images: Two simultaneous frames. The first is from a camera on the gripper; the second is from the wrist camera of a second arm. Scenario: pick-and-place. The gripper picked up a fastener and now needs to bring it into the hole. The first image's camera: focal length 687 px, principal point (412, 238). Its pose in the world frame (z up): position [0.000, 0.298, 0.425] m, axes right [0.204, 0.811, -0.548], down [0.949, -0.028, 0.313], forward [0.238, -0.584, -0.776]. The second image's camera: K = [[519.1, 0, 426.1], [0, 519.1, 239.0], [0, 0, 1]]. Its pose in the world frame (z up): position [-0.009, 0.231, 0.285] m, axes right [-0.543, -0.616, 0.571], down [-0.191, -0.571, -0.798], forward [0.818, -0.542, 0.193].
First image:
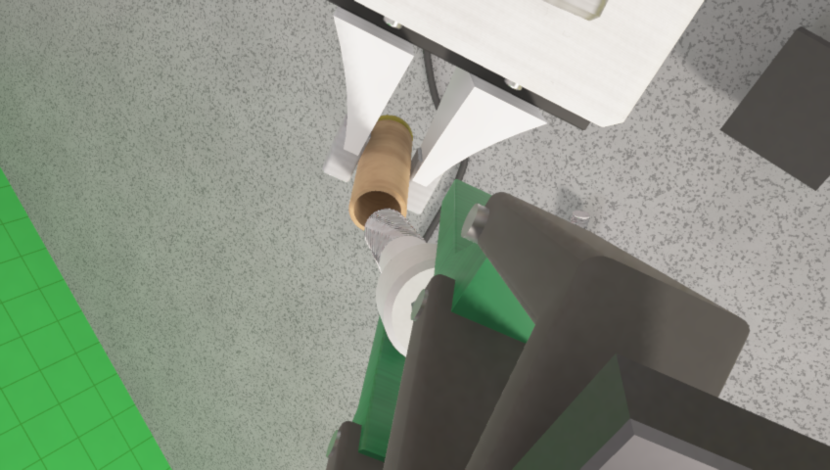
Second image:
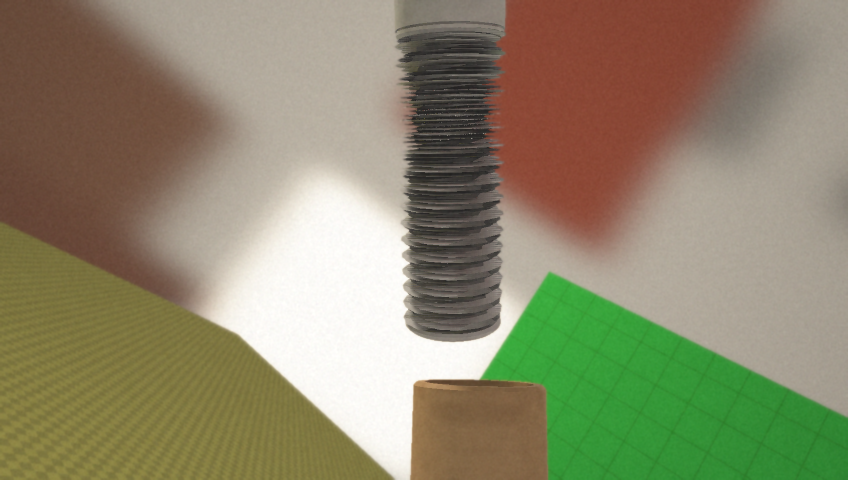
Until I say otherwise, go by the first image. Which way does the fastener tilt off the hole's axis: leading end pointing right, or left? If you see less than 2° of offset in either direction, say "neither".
left

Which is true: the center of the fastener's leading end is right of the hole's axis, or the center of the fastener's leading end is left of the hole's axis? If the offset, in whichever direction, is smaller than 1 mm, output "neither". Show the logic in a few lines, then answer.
Leading end at (386, 230), hole at (377, 211)
Gap along the axis ≈ 6.8 mm
Pushed straight in, it lands at (388, 216)
Its miss has a component of 11.2 px right
Scale that way ≈ 3.77 px/mm
Offset = 11.2 / 3.77 = 3.0 mm
=> right

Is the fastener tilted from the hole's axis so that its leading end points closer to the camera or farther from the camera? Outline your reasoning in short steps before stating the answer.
Leading end at (386, 230)
50 mm back along its center line: (421, 285)
If it were straight, that would be at (368, 373)
The difference has a component of 76.8 px closer to the camera
At about 3.85 px/mm, that's 76.8 / 3.85 = 19.9 mm
Its back end leans asin(19.9 / 50) = 23° that way, so its leading end points farther from the camera
=> farther

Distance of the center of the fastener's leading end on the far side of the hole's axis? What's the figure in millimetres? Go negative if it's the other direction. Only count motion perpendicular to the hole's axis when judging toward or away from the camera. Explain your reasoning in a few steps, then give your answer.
The first image: leading end at (386, 230), hole at (377, 211)
The second image: leading end at (452, 323), hole at (478, 382)
Let g be the gap along the axis, d the offset away from the first image's camera, and s the offset to the right in the first image
s ≈ 3.0 mm
In the first image it looks 4.6 mm out along the axis: 0.55 g + 0.84 d - 0.01 s = 4.6
In the second image it looks 6.8 mm out along the axis: 1.0 g + 0.05 d - 0.02 s = 6.8
Solving: g = 6.8 mm, d = 1.1 mm
=> +1.1
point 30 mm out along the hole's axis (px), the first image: (367, 282)
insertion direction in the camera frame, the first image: [0.04, -0.57, 0.82]
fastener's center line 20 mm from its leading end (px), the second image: (451, 155)
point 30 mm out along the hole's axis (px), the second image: (480, 142)
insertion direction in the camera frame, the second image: [-0.03, 0.98, -0.21]
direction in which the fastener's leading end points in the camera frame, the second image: [0.02, 0.97, 0.23]
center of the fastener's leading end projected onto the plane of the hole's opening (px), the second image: (451, 381)

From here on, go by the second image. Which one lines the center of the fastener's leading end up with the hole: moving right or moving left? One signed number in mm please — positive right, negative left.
+3.2

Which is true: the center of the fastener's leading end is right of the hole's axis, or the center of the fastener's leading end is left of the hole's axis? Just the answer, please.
left
